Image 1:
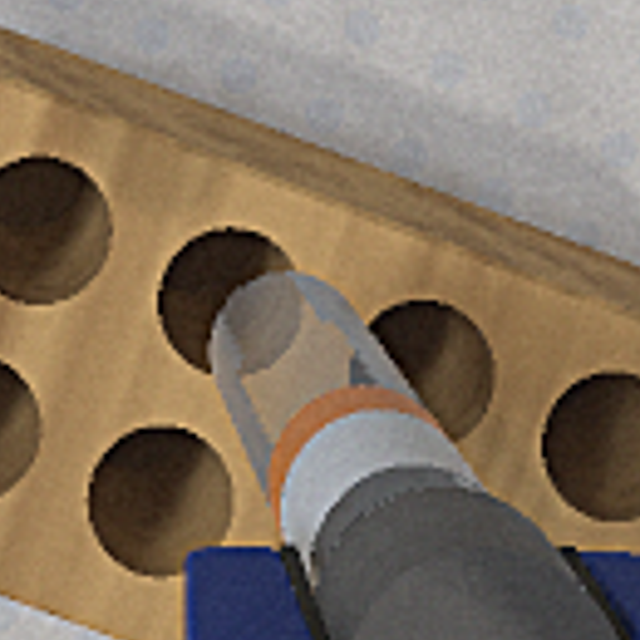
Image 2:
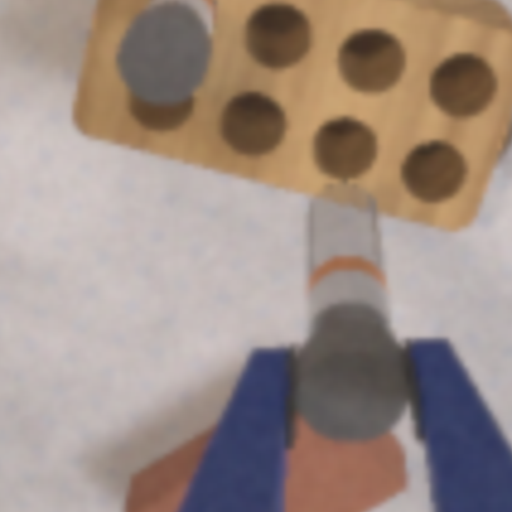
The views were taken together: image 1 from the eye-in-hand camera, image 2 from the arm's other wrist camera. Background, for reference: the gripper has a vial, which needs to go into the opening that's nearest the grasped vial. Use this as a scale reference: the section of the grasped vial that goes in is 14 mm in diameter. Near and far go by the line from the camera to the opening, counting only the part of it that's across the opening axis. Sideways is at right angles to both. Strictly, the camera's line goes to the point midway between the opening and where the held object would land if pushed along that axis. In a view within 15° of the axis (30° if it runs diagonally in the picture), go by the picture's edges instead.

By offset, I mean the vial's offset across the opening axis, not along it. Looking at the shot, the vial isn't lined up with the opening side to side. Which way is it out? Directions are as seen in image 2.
Left

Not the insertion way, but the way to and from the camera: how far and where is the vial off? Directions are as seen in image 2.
3.5 mm too far from the camera

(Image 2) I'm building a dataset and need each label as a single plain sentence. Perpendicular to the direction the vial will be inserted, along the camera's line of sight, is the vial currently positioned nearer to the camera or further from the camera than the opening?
It is positioned further from the camera.
